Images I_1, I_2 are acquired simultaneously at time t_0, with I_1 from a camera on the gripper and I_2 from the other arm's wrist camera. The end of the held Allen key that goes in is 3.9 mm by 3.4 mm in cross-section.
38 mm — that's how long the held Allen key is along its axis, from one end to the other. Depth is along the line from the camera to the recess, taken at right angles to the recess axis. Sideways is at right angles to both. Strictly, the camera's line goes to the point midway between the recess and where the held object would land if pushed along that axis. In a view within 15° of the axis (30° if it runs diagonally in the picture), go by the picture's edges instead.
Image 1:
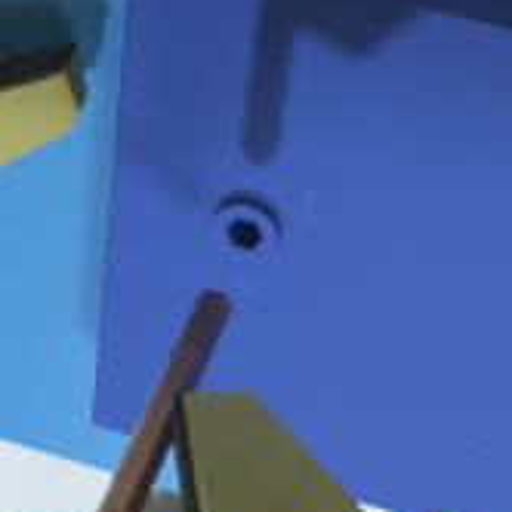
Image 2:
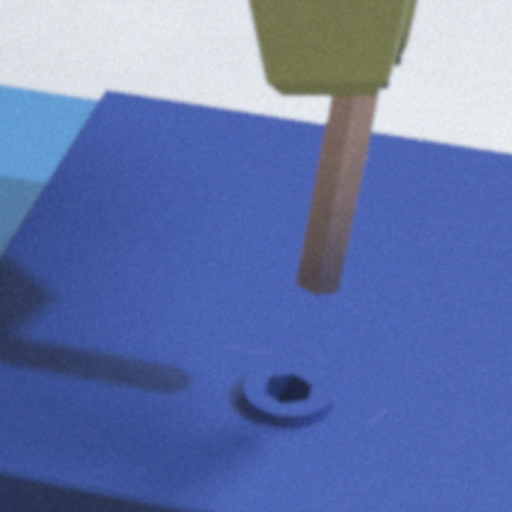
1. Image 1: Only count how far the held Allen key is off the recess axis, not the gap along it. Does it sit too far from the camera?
Yes.
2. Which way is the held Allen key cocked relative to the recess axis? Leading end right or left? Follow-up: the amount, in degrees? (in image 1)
2° left
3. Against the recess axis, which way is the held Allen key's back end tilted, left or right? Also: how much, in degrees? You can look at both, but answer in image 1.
2° right
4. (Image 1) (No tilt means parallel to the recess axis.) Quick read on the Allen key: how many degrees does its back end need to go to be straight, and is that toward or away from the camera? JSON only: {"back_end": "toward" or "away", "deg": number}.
{"back_end": "toward", "deg": 4}
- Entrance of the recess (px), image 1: [244, 234]
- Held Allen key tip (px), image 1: [215, 301]
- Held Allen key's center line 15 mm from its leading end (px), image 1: [171, 398]
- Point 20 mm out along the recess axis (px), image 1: [187, 341]
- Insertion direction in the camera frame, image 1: [0.30, -0.58, 0.76]
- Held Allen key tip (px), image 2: [318, 284]
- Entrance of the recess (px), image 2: [288, 388]
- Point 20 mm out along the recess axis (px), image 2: [307, 178]
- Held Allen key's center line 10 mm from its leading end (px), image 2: [339, 174]
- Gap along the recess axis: 10.6 mm
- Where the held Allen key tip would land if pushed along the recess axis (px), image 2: [307, 391]
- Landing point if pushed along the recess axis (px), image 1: [244, 246]
